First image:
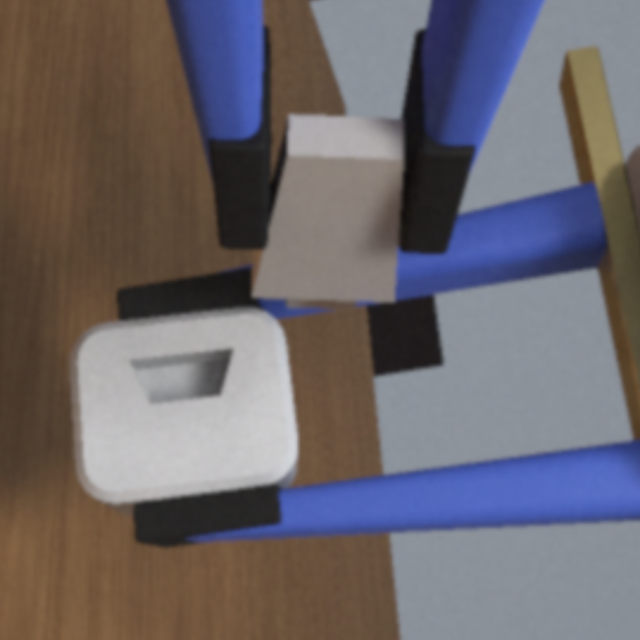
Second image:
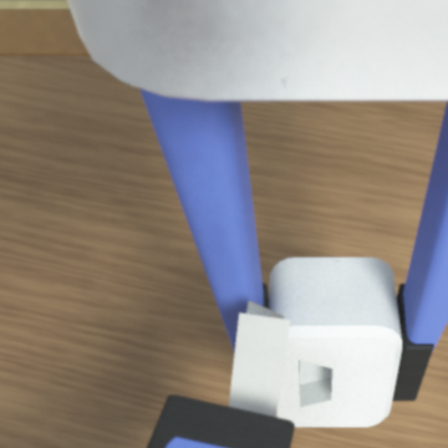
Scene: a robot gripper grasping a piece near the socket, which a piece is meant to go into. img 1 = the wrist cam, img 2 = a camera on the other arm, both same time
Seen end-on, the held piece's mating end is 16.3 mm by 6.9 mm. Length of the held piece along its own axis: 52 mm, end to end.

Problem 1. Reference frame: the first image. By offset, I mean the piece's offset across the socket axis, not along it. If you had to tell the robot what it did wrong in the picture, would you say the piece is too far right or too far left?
I'd say it's too far right.
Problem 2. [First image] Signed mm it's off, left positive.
-22.7 mm
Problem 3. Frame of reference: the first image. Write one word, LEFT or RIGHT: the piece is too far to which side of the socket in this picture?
RIGHT
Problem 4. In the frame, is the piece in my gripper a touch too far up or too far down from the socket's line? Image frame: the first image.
up
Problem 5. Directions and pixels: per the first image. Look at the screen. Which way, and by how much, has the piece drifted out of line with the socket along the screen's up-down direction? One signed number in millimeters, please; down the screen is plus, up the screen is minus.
-13.1 mm
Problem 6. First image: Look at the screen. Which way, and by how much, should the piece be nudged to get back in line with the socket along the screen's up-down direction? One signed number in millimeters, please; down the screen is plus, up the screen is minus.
+13.1 mm
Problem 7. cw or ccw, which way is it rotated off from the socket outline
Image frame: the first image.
cw
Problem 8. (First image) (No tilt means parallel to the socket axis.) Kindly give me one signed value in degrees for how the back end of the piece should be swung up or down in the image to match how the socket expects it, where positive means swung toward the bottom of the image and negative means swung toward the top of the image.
+3°
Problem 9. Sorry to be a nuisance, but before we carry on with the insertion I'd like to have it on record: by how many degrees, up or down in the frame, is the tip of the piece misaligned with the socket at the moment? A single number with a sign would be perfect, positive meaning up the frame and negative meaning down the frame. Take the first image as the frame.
-3°
